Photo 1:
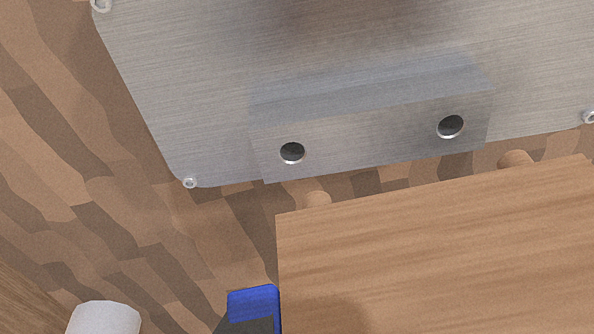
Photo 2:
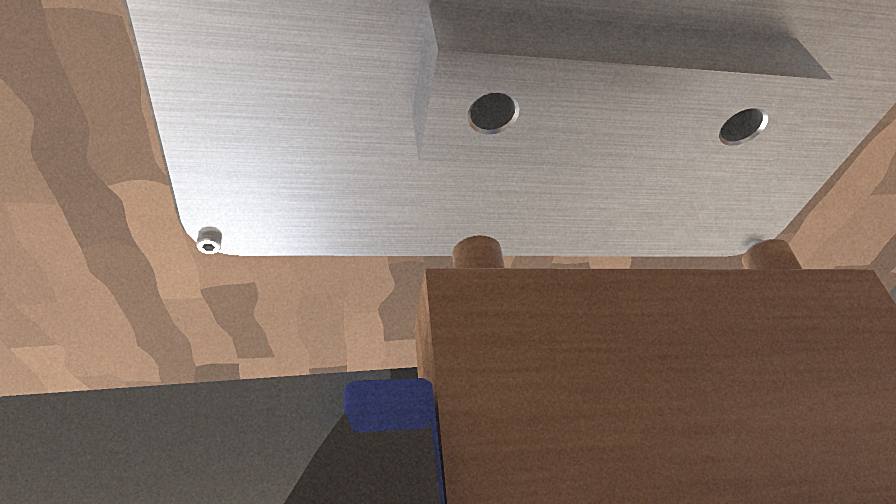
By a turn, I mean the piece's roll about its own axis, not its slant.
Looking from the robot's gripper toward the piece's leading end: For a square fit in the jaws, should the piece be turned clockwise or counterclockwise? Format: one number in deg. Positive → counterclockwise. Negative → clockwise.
1.8
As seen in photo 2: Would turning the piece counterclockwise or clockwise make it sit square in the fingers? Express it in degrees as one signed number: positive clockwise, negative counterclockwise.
-1.8
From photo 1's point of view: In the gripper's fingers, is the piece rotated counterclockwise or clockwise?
Clockwise
